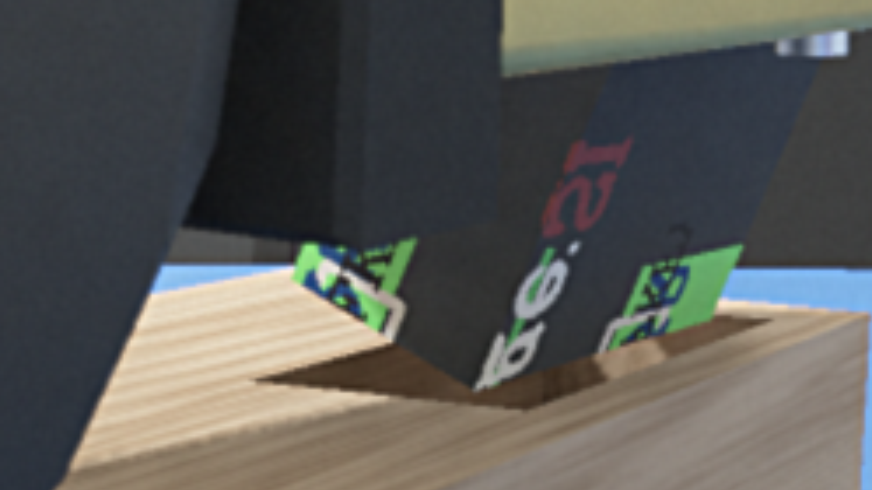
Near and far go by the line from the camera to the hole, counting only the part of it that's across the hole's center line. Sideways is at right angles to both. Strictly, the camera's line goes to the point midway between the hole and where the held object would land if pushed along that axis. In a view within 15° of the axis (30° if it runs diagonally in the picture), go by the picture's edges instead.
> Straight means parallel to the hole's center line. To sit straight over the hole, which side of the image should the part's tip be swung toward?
Right
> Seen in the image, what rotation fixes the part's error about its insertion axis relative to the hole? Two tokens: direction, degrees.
anticlockwise 2.3
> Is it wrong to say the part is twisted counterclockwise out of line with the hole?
Yes
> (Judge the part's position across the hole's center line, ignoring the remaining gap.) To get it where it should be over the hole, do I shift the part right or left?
right
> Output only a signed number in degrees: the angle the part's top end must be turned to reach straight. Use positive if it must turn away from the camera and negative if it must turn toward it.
13.0
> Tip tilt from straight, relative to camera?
13.0° away from the camera.
